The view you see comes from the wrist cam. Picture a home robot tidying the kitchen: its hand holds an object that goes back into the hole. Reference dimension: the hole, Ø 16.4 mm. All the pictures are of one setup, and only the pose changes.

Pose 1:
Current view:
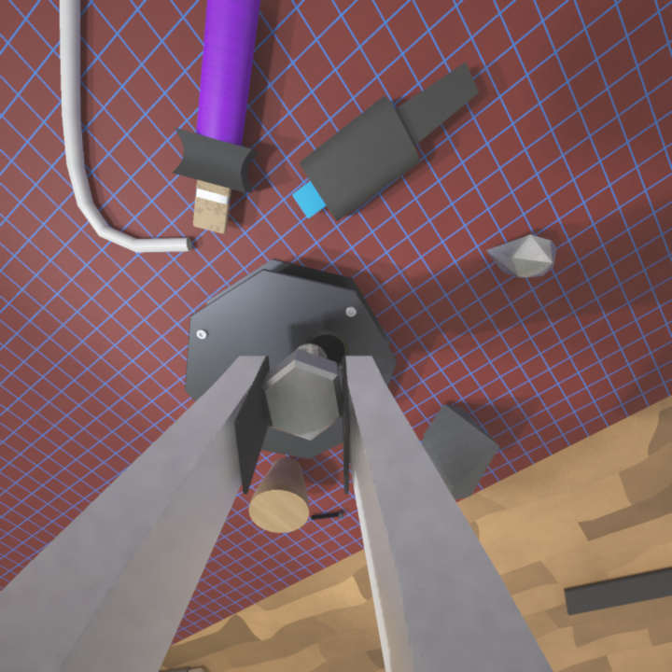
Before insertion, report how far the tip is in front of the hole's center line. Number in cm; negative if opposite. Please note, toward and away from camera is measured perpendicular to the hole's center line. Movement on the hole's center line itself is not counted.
-0.38

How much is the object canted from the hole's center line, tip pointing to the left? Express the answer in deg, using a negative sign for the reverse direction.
0

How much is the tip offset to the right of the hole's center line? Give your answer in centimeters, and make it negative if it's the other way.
-0.70

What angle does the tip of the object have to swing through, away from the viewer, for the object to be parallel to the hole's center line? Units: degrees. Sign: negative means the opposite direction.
-9

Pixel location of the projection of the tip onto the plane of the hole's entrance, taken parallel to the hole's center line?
(309, 358)

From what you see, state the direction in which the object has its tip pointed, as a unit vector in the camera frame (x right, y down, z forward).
[-0.02, -0.25, 0.97]

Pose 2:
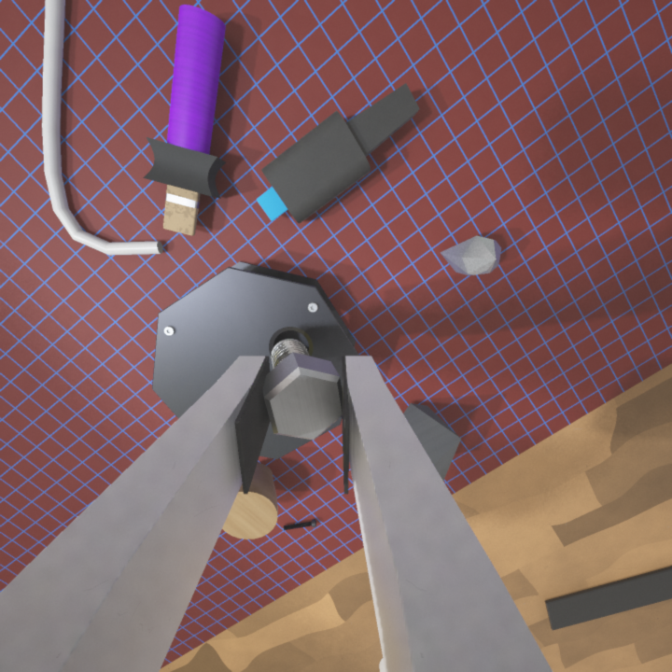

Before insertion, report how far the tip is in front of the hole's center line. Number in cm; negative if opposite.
0.00

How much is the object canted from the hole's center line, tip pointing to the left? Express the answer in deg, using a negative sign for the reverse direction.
14

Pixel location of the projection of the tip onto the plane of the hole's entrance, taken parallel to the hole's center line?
(290, 347)

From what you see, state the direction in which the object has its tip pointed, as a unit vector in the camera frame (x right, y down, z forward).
[-0.26, -0.35, 0.90]

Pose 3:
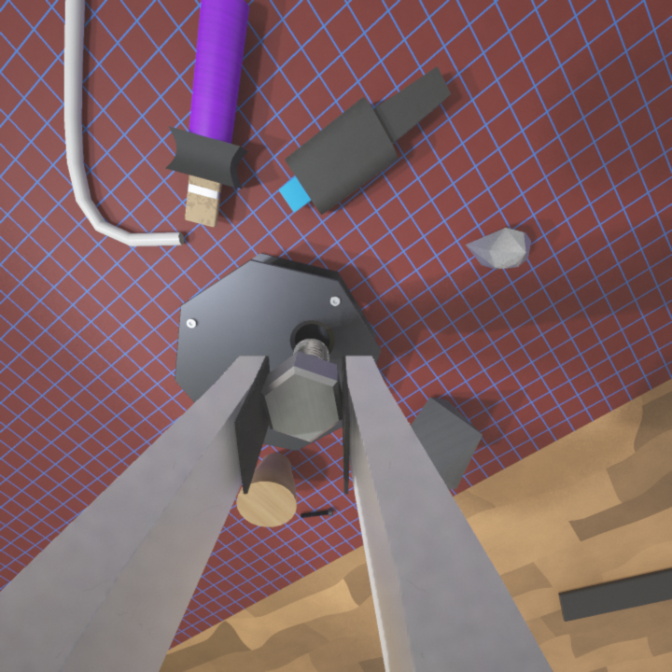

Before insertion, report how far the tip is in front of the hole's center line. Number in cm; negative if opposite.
-0.30

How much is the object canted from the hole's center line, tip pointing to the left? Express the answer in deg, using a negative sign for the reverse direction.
0

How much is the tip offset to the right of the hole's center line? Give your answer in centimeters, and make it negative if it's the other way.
0.06

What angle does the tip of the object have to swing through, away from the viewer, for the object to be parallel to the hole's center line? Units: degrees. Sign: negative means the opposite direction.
0

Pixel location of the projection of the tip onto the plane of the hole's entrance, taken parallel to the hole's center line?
(312, 347)

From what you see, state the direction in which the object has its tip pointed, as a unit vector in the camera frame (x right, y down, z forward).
[0.00, -0.35, 0.94]
